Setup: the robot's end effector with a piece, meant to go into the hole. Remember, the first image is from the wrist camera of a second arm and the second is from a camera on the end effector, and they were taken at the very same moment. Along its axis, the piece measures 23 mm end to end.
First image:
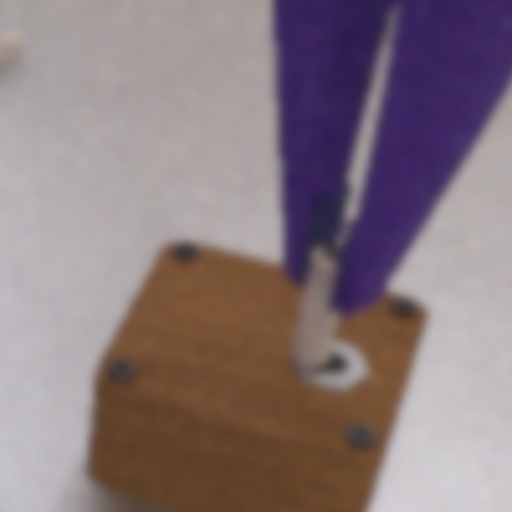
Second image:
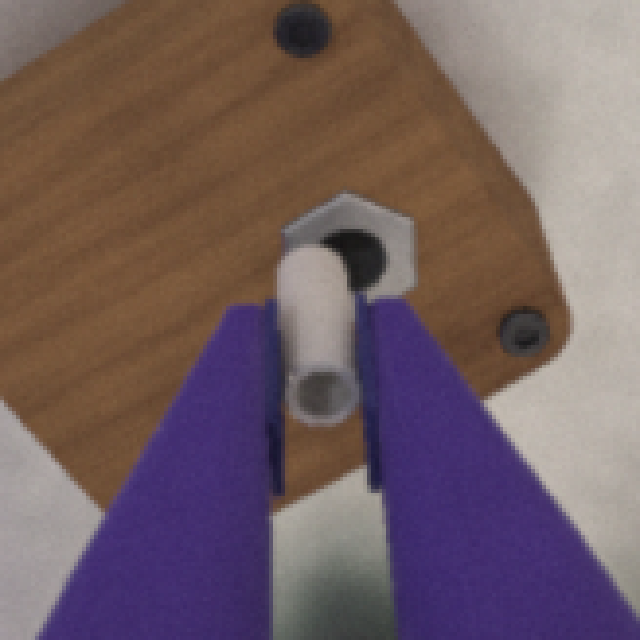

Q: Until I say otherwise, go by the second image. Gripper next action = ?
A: Shift the piece 4 mm right and 1 mm towards the camera. Then push it straight in.
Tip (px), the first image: (309, 353)
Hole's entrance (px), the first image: (329, 362)
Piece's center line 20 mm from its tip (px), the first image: (331, 269)
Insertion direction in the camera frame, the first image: [-0.05, 0.67, 0.74]
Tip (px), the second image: (311, 276)
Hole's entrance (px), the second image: (350, 260)
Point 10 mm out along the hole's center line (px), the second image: (354, 309)
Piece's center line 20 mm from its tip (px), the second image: (321, 378)
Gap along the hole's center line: 0 mm
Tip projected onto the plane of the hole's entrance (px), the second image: (311, 275)
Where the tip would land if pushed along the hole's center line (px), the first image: (309, 353)
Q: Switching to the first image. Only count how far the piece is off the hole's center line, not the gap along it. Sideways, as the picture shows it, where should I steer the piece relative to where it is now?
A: Further right
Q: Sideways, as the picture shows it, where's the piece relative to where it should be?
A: Too far left
